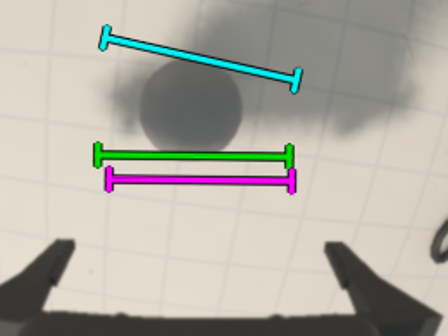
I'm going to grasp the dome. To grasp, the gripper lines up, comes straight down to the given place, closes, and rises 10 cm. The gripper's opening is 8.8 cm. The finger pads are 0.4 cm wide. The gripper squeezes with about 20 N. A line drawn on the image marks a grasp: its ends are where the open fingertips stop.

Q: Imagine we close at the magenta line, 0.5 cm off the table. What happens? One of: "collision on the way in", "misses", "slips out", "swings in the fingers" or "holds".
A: misses
